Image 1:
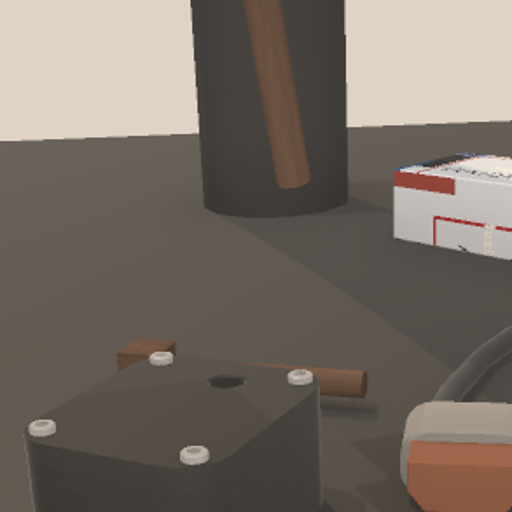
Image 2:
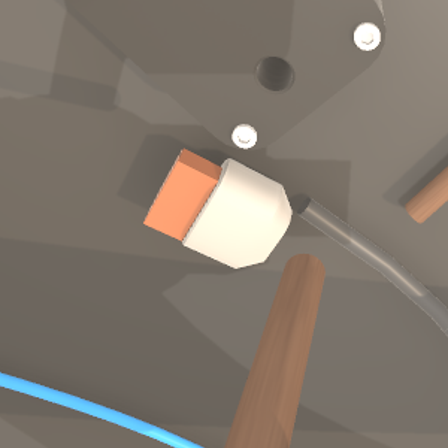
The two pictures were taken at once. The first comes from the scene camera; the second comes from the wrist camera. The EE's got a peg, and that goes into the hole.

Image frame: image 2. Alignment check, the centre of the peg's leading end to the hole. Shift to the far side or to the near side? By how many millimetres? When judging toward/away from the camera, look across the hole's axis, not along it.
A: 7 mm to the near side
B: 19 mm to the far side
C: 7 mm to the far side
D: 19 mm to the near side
D
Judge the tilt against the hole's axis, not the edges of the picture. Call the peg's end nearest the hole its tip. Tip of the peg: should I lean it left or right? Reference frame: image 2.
Left.
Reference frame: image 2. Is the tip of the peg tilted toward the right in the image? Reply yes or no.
yes
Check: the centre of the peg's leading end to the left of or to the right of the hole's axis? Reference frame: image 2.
right
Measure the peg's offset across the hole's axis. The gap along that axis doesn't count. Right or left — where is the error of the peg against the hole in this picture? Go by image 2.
Right
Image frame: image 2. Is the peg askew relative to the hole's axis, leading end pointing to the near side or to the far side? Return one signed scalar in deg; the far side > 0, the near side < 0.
9
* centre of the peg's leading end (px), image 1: (294, 182)
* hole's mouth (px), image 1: (226, 380)
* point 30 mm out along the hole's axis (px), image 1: (218, 246)
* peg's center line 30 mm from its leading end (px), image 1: (269, 43)
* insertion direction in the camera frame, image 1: [0.06, 0.93, 0.37]
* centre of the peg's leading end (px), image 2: (304, 271)
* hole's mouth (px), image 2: (274, 75)
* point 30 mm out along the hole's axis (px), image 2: (256, 141)
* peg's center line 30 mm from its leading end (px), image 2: (274, 383)
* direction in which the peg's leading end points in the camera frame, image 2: [0.03, -0.43, 0.90]
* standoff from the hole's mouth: 40 mm
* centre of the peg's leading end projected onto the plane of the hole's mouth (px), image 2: (314, 161)
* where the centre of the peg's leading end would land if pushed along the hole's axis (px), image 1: (299, 355)
